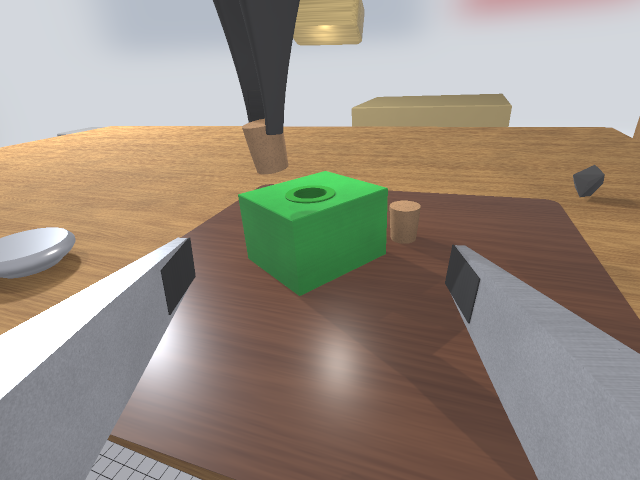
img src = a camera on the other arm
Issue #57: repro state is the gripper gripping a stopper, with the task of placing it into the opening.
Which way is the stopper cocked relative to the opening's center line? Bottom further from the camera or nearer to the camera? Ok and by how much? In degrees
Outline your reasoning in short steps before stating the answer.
If it were straight, the stopper would be seen about 76° from end-on
It's seen about 73° from end-on
Its top leans 76 - 73 = 3° nearer to the camera, so its bottom points further from the camera
Answer: Further, 3 deg

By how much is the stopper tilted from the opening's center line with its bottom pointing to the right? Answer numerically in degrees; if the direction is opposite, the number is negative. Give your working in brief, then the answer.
Bottom at [272, 168]
30 mm back along its center line: [261, 124]
If it were straight, that would be at [267, 123]
The difference has a component of 5.7 px to the left
At about 1.55 px/mm, that's 5.7 / 1.55 = 3.7 mm
Its top leans asin(3.7 / 30) = 7° that way, so its bottom points to the right
Answer: 7

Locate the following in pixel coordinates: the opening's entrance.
[310, 192]

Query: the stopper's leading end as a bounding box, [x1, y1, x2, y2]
[257, 162, 288, 174]

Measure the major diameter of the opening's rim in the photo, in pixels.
34 px

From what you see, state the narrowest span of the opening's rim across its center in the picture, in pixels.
11 px

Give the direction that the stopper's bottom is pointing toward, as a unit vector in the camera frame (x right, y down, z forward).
[0.17, 0.85, 0.49]

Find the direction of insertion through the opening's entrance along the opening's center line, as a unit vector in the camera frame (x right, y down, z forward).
[0.05, 0.90, 0.44]

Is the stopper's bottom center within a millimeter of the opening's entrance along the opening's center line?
No

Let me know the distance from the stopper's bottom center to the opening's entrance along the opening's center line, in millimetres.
22.8 mm

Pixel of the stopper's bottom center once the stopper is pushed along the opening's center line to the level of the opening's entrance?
[276, 199]
